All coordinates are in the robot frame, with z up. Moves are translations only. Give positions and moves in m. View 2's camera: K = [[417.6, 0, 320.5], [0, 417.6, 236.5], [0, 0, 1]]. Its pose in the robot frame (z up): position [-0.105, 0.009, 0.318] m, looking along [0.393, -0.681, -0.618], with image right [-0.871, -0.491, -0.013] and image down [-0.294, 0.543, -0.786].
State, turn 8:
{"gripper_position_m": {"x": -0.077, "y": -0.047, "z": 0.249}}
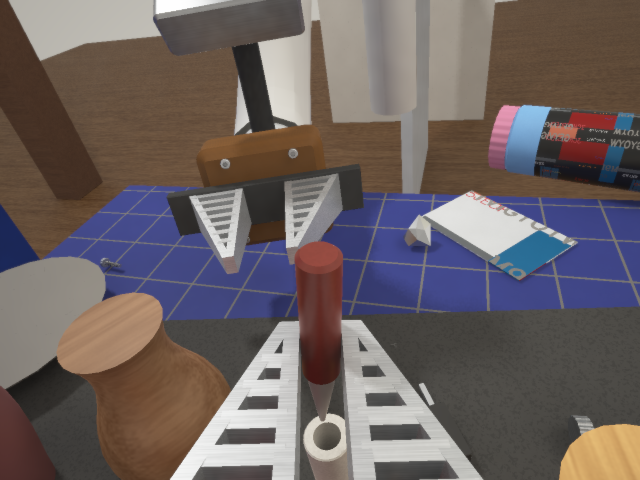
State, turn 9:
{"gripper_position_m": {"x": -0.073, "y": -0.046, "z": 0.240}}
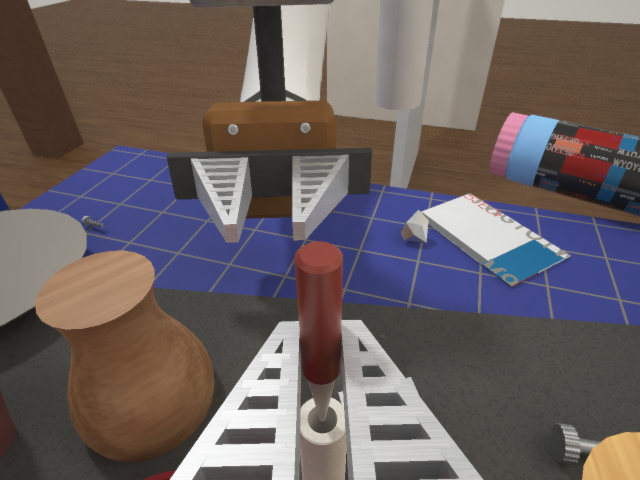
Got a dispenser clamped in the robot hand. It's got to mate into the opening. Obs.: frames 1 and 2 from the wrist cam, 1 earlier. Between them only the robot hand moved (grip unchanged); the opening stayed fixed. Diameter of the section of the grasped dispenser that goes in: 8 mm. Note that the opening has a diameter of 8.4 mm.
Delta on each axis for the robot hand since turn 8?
{"x": 0.004, "y": 0.001, "z": -0.009}
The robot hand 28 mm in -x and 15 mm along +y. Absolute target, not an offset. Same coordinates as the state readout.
{"x": -0.101, "y": -0.031, "z": 0.240}
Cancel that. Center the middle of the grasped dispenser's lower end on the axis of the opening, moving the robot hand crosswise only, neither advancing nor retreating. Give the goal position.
{"x": -0.073, "y": -0.046, "z": 0.240}
